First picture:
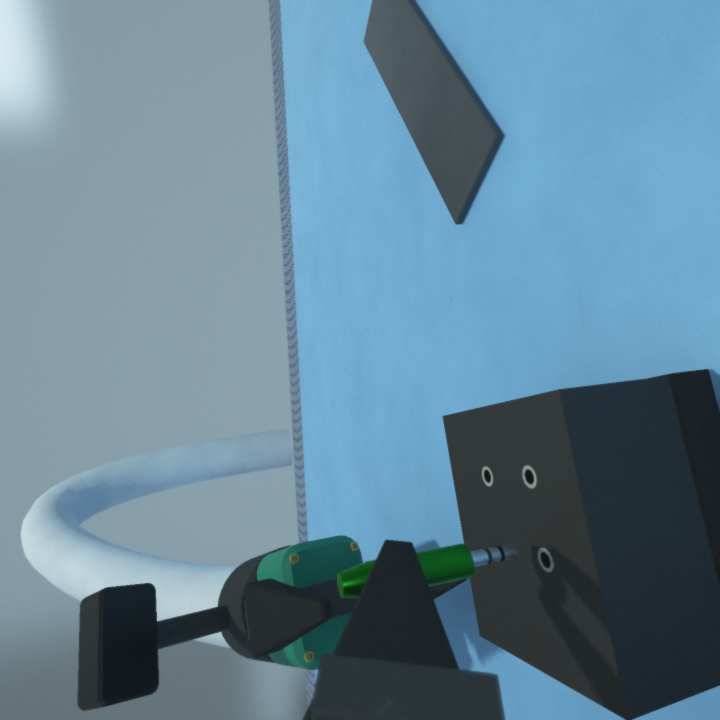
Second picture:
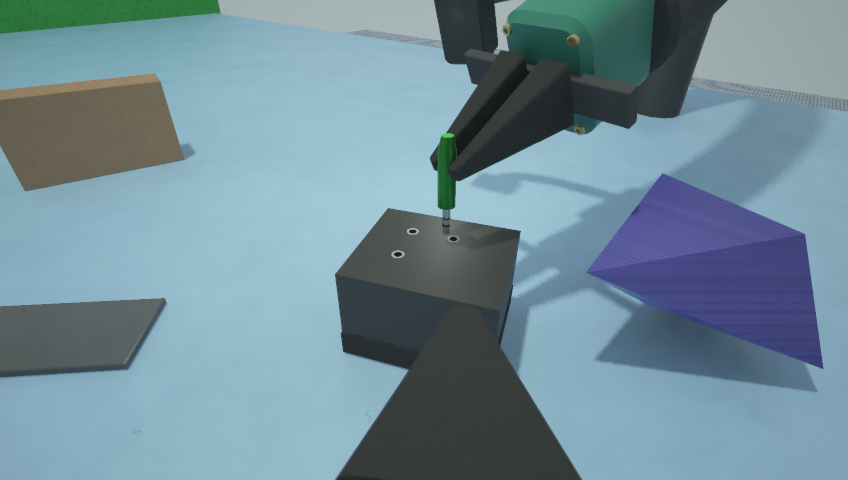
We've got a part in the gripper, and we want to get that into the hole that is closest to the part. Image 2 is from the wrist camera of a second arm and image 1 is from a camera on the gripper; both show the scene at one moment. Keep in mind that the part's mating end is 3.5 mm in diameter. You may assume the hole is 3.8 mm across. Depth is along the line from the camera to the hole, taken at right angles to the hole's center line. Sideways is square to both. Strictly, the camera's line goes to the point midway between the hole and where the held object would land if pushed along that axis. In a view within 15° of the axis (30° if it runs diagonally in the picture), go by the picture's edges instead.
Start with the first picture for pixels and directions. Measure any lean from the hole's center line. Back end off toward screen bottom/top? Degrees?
Toward screen top, 1.6°
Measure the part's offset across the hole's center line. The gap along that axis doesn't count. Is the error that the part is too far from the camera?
Yes
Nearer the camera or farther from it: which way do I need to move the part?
Nearer the camera.
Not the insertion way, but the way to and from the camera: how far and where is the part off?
3.5 mm too far from the camera
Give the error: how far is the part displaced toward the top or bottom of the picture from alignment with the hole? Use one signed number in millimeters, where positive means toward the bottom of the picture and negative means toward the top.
-3.6 mm
